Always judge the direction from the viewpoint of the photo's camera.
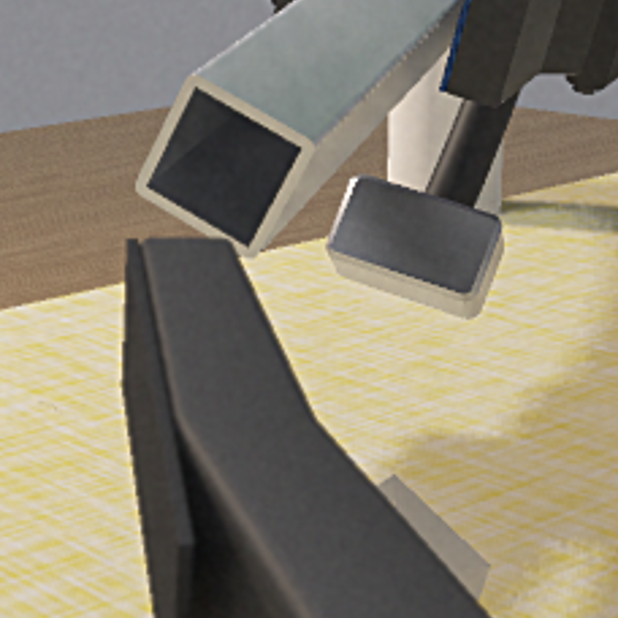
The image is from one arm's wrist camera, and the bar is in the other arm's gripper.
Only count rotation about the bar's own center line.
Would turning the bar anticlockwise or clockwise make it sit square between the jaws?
Anticlockwise
